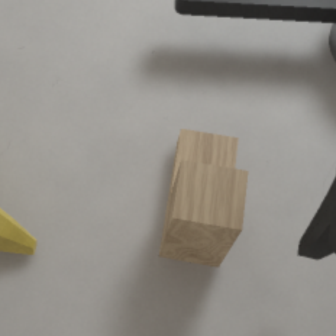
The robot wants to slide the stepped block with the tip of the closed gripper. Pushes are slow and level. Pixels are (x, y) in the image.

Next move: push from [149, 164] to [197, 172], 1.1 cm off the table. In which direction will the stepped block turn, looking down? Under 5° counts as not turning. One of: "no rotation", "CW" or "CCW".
CW

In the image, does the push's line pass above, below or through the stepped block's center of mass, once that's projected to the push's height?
Above it

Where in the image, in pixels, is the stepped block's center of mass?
[201, 202]

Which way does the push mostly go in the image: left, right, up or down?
right
